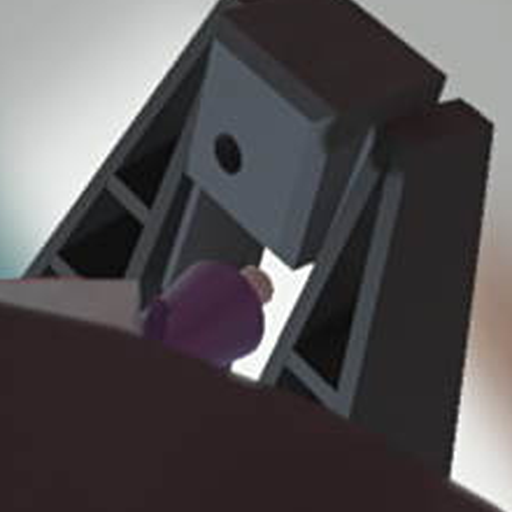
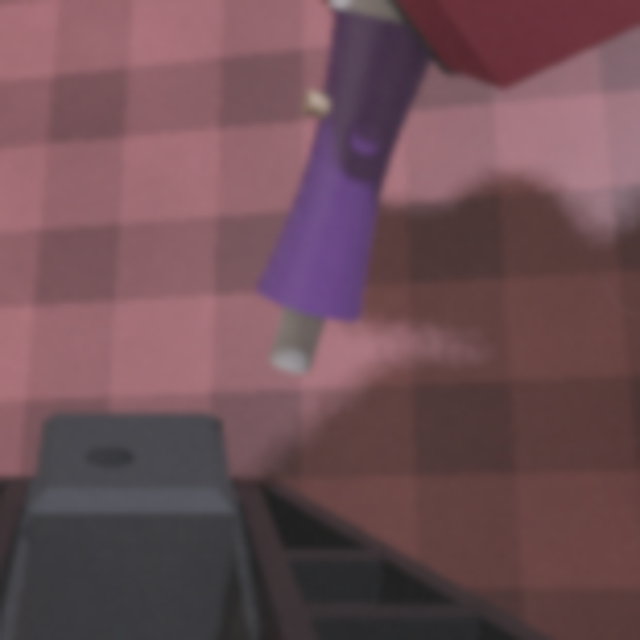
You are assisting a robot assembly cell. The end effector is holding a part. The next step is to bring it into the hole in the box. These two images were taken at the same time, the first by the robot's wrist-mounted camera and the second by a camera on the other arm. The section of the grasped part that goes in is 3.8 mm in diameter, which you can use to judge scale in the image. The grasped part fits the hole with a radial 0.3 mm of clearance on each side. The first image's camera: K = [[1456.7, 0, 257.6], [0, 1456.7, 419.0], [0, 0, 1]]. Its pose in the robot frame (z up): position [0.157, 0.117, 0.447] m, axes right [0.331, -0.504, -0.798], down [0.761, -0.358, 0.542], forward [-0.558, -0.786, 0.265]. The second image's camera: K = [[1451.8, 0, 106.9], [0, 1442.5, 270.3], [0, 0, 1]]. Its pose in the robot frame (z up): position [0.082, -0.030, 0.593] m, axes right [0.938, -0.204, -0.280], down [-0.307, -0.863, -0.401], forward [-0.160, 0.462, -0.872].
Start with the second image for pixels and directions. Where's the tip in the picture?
(289, 366)
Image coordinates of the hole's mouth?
(109, 457)
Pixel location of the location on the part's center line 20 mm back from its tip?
(353, 144)
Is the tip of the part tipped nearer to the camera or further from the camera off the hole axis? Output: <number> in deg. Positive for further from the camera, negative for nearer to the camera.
-7
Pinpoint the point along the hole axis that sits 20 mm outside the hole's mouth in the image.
(108, 243)
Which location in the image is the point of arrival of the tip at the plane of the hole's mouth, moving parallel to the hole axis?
(285, 461)
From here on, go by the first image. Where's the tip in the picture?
(257, 285)
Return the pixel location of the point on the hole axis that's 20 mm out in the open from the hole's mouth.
(59, 213)
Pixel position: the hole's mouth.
(227, 153)
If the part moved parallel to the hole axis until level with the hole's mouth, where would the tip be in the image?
(330, 254)
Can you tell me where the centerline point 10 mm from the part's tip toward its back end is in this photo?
(193, 329)
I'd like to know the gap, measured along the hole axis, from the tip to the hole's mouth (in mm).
9.1 mm
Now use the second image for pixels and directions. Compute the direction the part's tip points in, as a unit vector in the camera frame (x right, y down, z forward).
[-0.24, 0.95, 0.20]
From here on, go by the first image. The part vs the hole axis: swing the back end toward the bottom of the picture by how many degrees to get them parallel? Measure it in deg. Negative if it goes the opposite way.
-7
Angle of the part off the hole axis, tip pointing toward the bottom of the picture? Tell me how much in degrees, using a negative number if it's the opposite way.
-7
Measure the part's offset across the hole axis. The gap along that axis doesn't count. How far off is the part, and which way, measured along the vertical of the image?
12.4 mm toward the bottom
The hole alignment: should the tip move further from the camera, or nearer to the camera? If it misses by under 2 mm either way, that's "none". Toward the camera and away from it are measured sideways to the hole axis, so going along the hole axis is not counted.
further
